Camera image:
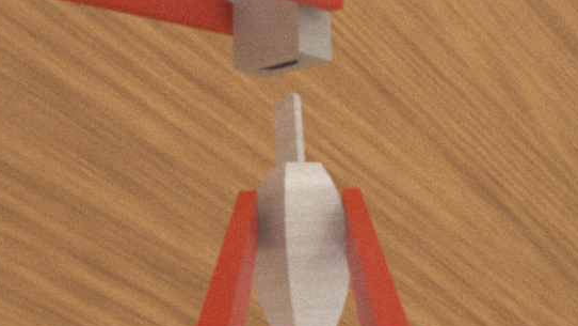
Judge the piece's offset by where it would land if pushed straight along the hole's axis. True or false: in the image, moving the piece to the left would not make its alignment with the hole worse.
True

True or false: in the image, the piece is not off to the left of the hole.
True

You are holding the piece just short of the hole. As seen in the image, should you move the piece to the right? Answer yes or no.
No

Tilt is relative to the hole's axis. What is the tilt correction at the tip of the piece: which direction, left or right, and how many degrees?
Right, 3°

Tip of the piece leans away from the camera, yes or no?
Yes

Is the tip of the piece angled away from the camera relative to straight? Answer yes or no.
yes

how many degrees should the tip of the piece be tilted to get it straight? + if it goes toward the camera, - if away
+2°
